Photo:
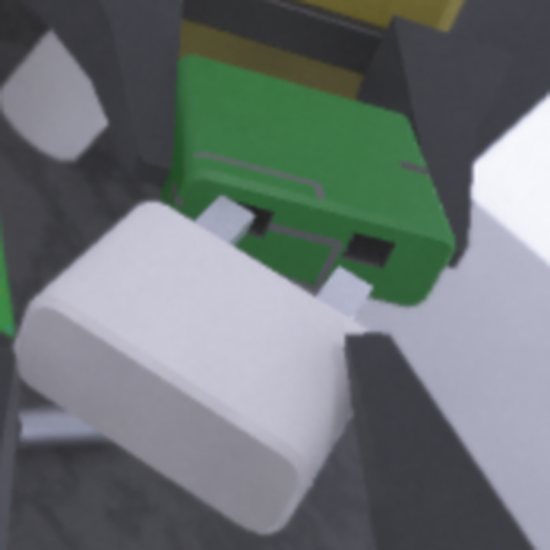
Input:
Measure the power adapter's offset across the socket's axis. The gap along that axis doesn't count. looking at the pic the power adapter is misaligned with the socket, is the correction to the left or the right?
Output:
to the right
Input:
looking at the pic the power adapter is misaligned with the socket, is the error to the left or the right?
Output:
to the left
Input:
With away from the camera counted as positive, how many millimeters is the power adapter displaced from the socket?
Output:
-3.0 mm
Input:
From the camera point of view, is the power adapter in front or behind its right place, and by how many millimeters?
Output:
In front, 3.0 mm
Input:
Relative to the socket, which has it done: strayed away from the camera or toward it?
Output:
toward
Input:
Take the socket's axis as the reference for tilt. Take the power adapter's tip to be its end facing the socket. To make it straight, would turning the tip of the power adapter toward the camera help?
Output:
Yes
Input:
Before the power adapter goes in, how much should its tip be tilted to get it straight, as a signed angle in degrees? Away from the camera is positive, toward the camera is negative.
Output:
-13°
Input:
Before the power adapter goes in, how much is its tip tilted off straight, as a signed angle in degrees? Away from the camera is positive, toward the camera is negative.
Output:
+13°
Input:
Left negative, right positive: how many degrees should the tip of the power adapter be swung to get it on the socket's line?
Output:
-26°
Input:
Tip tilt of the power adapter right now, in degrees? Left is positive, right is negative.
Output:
-26°
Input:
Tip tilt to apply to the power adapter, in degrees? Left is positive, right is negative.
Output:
+26°
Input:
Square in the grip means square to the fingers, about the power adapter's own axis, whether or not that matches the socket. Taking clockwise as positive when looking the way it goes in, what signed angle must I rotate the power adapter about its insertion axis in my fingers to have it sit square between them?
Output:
-23°
